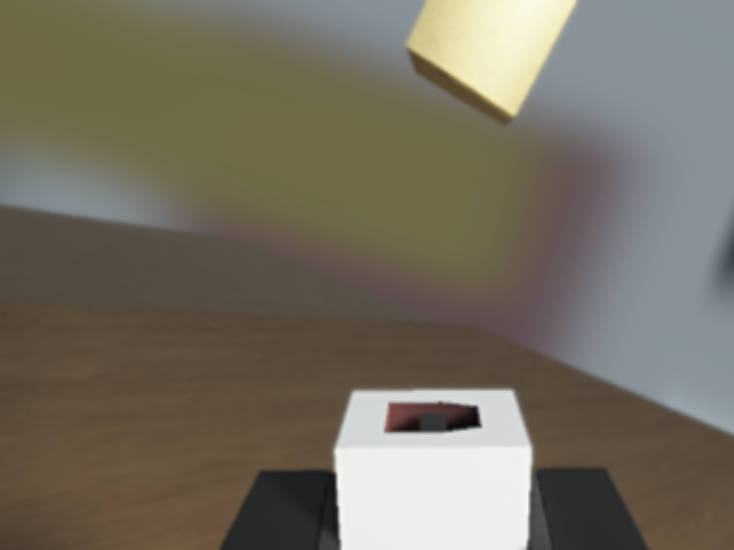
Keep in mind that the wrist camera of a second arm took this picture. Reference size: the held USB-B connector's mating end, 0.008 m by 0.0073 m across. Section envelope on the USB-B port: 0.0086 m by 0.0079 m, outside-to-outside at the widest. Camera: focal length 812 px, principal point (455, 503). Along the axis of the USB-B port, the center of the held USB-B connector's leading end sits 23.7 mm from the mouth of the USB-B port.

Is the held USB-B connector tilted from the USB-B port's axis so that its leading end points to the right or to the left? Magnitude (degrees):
29° left

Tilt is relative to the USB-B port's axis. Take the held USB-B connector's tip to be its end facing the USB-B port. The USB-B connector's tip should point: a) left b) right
b

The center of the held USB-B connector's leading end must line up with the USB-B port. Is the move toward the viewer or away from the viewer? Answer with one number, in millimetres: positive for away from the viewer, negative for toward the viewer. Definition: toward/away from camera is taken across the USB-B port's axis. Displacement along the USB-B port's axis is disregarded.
8.0

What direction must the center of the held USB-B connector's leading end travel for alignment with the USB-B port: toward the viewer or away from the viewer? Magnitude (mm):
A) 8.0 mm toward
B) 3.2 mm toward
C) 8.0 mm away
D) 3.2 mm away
C

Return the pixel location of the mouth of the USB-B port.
(433, 416)

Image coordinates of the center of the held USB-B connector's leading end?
(459, 93)

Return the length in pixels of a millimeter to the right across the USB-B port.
12.0

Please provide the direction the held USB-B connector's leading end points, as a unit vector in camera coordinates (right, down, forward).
[-0.49, 0.82, 0.31]

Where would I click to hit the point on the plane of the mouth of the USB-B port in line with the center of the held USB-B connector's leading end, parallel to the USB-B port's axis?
(458, 449)
